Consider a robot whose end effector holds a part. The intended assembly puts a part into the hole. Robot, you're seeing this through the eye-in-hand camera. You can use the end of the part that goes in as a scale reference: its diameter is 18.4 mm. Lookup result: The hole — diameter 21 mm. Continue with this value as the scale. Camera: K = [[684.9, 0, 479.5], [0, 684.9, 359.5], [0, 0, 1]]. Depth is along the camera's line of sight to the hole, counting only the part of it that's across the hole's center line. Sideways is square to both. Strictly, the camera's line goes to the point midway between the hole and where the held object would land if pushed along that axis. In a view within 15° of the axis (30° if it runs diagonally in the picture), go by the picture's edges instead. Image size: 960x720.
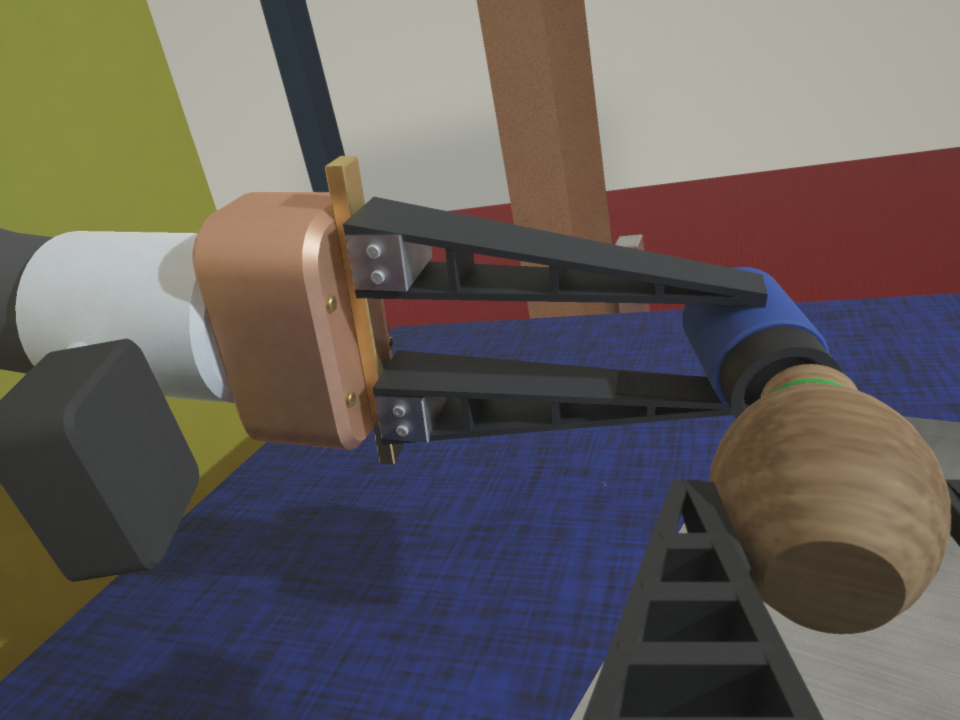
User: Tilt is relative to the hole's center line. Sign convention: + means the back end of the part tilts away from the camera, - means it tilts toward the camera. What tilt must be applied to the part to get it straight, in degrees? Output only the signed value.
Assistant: +13
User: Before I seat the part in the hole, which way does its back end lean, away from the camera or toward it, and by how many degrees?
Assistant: Toward the camera, by 13 degrees.
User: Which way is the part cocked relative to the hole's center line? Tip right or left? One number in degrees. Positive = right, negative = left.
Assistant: +14
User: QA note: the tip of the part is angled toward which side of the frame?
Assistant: Right
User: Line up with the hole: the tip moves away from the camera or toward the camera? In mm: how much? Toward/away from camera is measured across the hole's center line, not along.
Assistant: away, 23.1 mm
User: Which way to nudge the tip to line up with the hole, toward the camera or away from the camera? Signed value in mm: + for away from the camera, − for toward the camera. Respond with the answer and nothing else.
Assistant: +23.1
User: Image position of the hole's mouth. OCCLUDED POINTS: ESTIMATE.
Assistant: (786, 393)
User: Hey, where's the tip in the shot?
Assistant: (808, 401)
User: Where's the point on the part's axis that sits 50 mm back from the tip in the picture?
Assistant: (831, 586)
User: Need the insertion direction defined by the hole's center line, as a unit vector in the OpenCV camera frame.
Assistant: [0.00, -0.53, 0.85]
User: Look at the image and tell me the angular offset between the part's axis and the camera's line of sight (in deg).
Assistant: 32°
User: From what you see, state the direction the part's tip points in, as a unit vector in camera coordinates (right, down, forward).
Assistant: [0.32, -0.49, 0.81]
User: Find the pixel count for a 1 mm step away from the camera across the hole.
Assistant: 3.0
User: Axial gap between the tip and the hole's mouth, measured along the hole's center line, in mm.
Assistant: 31.5 mm
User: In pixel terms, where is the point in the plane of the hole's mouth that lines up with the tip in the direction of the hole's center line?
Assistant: (755, 326)
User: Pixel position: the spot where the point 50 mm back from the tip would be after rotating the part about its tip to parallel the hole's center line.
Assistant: (952, 606)
